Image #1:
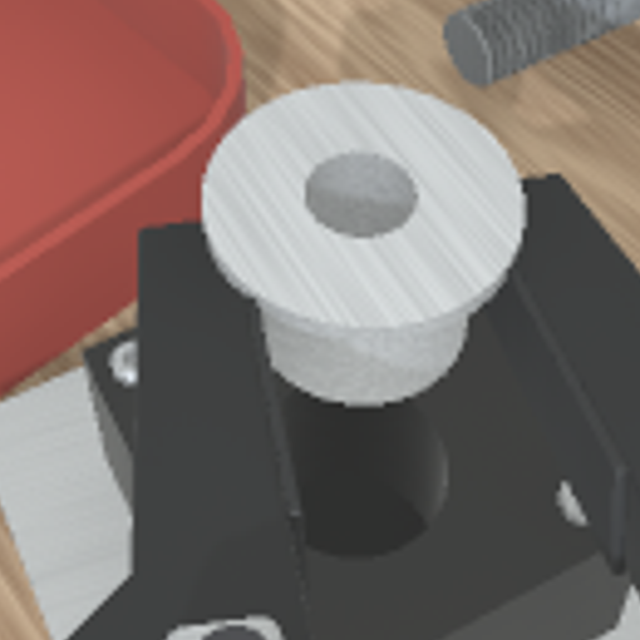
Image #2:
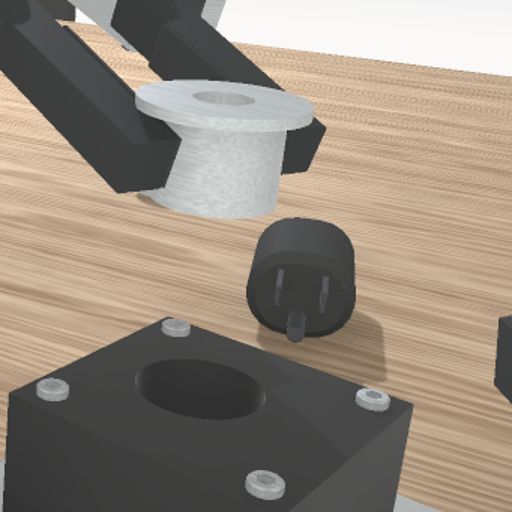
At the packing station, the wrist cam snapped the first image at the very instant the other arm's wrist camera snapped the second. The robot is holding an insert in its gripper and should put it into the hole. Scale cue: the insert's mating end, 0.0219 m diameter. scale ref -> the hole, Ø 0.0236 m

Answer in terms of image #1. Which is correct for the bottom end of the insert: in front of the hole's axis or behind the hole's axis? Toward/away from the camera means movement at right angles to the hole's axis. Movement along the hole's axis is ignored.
In front
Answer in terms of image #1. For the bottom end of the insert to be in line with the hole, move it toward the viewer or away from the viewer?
Away
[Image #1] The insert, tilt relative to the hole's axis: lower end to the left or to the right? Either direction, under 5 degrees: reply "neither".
neither
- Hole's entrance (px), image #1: (349, 463)
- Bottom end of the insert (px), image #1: (356, 309)
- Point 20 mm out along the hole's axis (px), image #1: (350, 371)
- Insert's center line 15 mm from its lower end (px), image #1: (359, 212)
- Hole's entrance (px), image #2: (199, 387)
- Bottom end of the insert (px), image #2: (211, 197)
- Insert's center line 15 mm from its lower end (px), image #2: (221, 113)
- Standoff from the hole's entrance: 35.5 mm
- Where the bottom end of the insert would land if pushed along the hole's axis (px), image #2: (190, 381)
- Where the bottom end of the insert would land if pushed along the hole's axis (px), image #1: (353, 483)
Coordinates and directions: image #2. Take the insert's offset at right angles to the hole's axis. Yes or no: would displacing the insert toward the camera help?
Yes
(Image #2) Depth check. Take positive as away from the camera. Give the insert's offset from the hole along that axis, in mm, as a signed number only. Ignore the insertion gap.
+2.0
